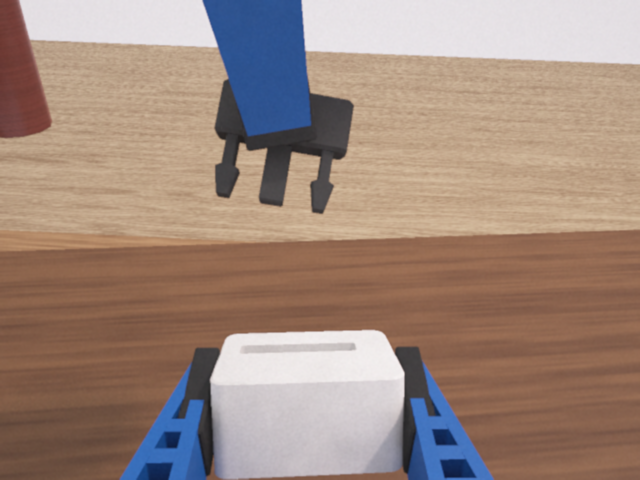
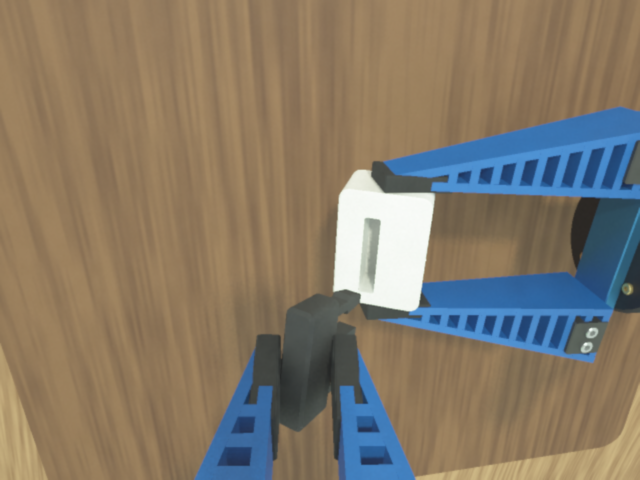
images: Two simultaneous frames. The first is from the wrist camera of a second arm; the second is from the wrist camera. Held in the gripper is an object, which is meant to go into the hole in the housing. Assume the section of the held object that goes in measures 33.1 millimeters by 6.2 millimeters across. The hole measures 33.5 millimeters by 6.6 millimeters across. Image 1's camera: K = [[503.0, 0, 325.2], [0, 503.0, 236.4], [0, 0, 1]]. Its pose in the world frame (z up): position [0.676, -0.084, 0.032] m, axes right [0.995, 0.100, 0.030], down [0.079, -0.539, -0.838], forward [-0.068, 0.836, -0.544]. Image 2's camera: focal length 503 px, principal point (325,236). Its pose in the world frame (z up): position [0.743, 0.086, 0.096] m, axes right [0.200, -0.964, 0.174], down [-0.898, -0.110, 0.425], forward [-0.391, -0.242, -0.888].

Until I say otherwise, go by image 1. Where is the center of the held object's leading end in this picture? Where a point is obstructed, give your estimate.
(270,203)

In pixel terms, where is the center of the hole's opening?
(298,347)

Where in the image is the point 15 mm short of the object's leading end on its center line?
(279,151)

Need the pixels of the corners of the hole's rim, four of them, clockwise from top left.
(241,345), (354,342), (357,350), (239,354)

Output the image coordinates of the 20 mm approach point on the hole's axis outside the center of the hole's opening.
(297,280)

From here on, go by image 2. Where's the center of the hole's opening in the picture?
(369,256)

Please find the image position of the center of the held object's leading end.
(347,332)

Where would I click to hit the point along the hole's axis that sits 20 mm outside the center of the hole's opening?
(359,281)

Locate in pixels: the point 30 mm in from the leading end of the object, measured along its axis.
(296,369)

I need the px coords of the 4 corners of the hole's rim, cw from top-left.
(364,216), (381,219), (373,294), (357,291)

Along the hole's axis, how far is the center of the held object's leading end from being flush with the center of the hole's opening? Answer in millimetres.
42 mm

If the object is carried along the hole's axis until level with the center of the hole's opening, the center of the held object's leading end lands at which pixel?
(368,272)

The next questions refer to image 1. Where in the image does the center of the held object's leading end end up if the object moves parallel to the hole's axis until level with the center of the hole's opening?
(273,349)

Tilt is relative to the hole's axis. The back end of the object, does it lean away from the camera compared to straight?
Yes

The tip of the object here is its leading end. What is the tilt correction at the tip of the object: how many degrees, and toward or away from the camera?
17° away from the camera

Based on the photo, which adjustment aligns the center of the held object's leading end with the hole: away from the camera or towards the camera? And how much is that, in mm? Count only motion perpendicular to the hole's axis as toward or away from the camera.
0 mm

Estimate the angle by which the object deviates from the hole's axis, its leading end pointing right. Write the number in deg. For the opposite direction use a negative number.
-10

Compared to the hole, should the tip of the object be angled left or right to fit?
Right.

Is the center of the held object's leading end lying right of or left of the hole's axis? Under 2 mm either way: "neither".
left

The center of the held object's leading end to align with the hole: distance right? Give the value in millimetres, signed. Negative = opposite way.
7

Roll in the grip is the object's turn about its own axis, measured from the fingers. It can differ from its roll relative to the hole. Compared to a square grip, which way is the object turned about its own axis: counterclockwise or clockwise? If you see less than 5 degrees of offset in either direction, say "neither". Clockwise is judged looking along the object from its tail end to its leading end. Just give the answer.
clockwise

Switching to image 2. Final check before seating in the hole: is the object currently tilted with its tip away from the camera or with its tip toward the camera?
It is tilted with its tip 6° away from the camera.

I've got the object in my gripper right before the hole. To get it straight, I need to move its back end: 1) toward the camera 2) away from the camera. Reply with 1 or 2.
2
